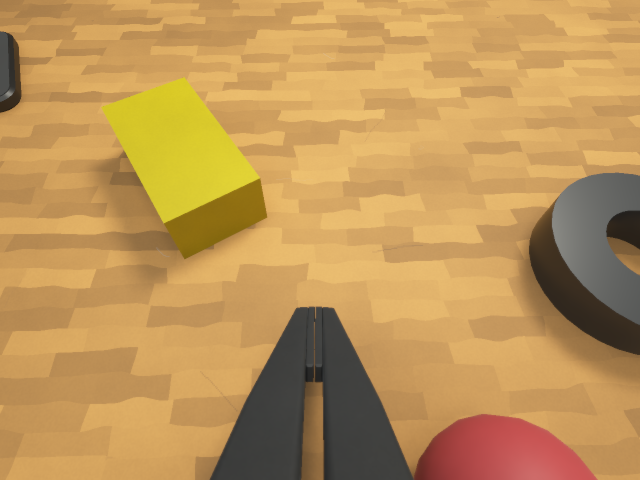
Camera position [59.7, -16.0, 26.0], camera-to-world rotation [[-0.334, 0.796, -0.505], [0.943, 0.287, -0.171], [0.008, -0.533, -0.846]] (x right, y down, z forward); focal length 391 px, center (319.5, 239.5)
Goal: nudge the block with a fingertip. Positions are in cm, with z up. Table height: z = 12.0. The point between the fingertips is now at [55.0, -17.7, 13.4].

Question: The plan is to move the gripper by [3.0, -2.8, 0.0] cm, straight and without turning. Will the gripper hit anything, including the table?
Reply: No.

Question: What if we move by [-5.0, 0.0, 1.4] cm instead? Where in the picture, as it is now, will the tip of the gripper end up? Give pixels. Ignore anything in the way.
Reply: [360, 181]

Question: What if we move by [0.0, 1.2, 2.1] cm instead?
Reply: [354, 300]

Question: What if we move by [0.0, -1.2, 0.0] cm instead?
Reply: [282, 302]

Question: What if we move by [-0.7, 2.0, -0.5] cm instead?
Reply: [375, 319]
